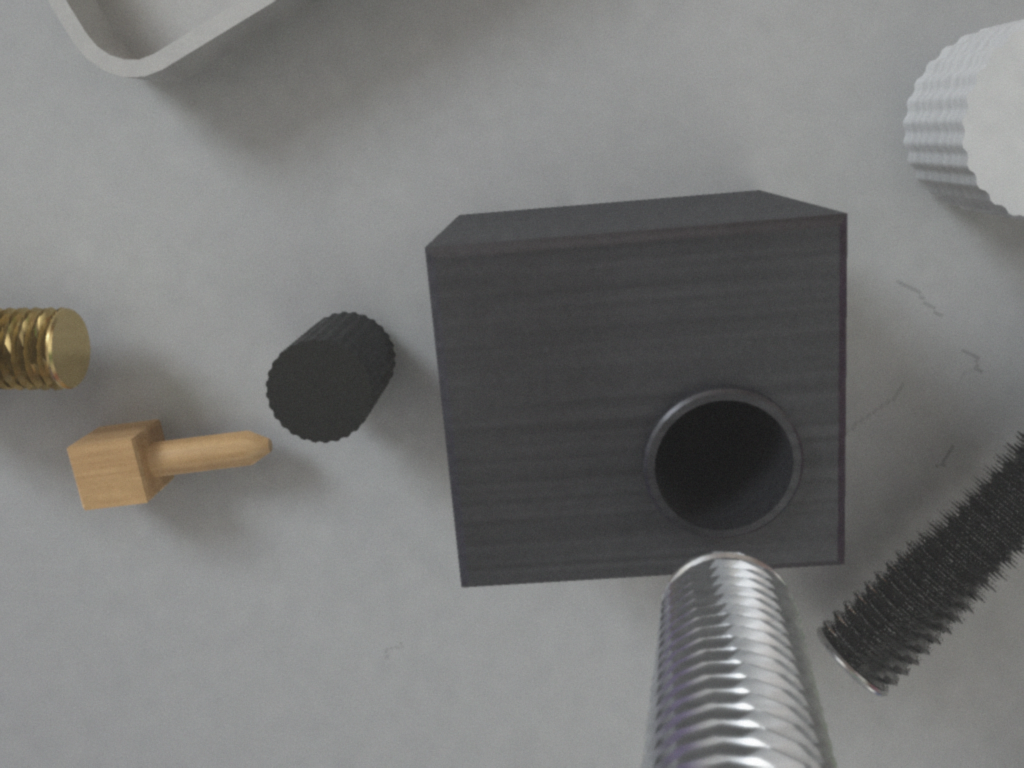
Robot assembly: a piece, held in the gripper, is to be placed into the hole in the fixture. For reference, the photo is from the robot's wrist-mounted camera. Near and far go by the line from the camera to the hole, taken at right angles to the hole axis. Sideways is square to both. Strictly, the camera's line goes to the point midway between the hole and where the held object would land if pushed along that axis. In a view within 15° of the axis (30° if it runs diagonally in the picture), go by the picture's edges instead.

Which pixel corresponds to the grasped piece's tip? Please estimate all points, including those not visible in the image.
(727, 612)

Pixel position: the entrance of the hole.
(723, 466)

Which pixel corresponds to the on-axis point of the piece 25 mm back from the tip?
(734, 723)

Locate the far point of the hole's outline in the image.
(749, 524)

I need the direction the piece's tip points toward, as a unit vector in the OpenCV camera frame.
[0.20, -0.17, 0.97]

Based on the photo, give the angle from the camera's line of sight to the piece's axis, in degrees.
23°

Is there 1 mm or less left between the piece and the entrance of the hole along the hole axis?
no

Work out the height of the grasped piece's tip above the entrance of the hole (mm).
11 mm

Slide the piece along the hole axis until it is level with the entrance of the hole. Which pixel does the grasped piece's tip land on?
(711, 571)

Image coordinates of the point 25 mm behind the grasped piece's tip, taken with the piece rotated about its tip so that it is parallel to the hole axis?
(779, 748)

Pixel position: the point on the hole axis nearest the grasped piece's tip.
(741, 498)

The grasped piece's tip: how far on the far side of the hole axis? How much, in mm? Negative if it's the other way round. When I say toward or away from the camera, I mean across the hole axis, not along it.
13

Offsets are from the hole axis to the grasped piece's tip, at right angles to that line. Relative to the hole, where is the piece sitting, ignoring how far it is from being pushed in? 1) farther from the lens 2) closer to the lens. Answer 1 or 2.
1

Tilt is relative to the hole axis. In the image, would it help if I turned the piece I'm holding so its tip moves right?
No

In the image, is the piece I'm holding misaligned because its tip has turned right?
Yes

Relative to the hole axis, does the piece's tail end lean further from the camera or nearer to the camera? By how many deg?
nearer, 9°
